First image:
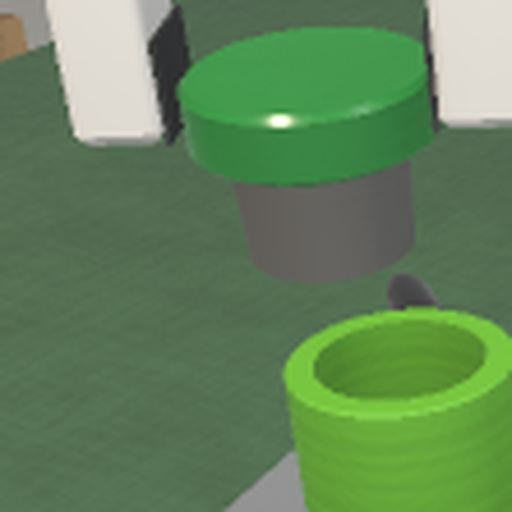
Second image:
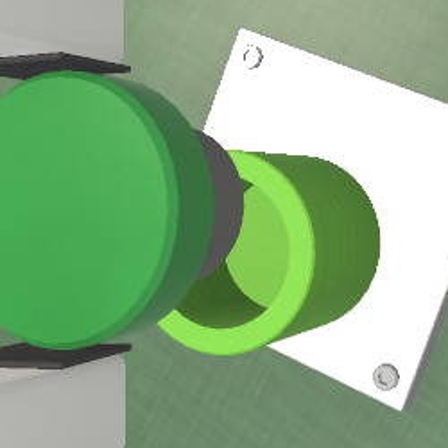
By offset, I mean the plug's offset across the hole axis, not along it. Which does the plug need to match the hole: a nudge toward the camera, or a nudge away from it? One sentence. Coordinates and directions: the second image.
It needs a nudge away from the camera.
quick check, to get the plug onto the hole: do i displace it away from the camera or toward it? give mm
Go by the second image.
away from the camera, 2.9 mm
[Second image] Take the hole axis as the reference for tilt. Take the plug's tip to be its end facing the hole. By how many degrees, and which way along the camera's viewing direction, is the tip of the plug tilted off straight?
3° toward the camera
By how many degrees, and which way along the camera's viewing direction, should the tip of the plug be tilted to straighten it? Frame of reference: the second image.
3° away from the camera
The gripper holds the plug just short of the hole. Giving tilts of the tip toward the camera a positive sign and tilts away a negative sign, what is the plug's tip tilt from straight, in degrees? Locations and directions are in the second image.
+3°
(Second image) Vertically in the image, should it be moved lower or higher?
Lower
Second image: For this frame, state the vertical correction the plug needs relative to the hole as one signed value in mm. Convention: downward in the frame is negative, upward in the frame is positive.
-8.5 mm
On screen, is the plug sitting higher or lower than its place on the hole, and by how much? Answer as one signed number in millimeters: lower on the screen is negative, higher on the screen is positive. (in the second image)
+8.5 mm
